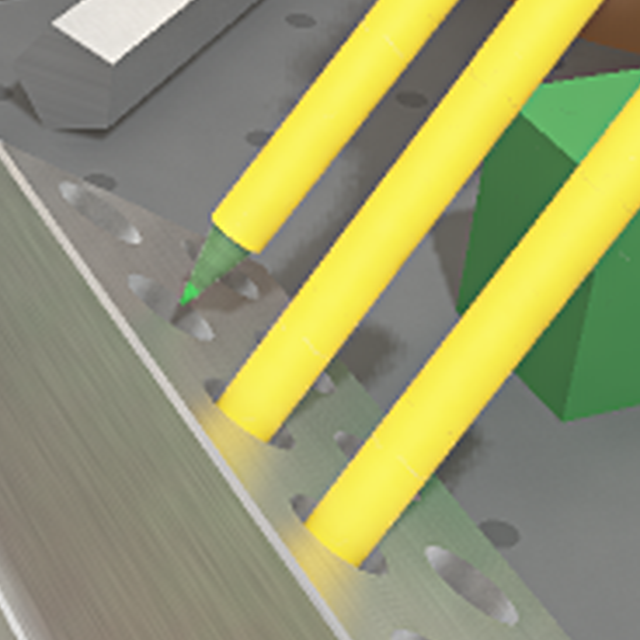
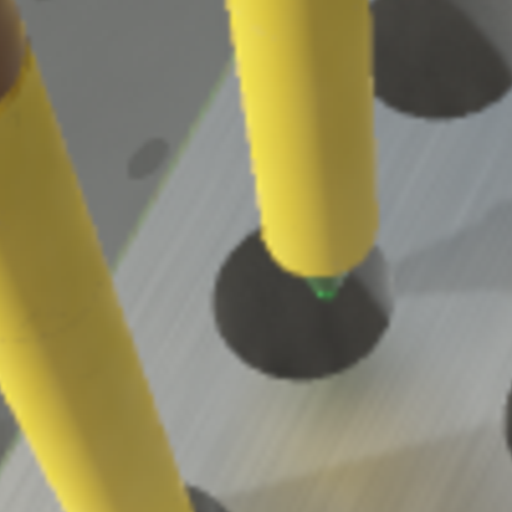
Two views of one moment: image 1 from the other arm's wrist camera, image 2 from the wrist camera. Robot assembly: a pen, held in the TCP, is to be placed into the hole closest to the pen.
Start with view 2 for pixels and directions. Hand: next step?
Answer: It's lined up and straight, so guide it straight in.
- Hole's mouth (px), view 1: (170, 306)
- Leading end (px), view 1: (182, 303)
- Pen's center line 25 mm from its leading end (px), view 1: (280, 177)
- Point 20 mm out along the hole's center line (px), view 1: (245, 203)
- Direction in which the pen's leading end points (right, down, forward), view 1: [-0.59, 0.78, 0.21]
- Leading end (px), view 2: (327, 294)
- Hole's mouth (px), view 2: (303, 296)
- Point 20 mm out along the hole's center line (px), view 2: (286, 190)
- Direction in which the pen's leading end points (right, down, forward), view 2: [0.16, 0.31, 0.94]
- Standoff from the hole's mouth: 1 mm
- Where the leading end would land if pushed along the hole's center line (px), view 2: (328, 299)
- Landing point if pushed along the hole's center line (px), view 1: (178, 308)
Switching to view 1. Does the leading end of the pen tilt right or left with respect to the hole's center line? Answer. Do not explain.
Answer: Left
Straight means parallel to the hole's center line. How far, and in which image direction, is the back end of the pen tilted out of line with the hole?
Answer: 1.6° to the right
